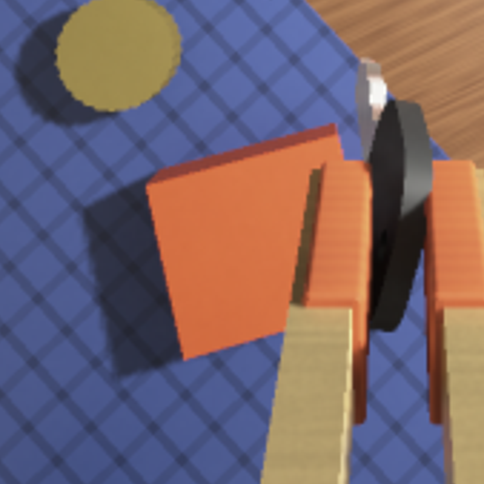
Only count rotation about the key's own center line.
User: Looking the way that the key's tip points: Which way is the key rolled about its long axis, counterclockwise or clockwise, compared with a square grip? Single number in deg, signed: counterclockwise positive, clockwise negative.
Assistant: -14

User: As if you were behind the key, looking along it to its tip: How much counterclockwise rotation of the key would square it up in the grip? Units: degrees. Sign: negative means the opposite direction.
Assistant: 14

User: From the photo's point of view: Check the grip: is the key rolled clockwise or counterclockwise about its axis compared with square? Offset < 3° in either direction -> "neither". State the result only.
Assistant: clockwise
